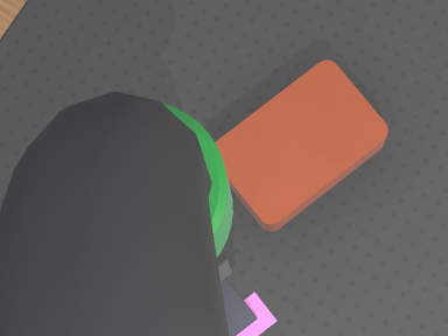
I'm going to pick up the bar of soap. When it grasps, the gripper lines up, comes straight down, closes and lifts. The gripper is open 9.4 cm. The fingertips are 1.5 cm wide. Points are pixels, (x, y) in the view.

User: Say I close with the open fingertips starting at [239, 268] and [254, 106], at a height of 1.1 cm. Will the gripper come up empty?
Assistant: Yes.
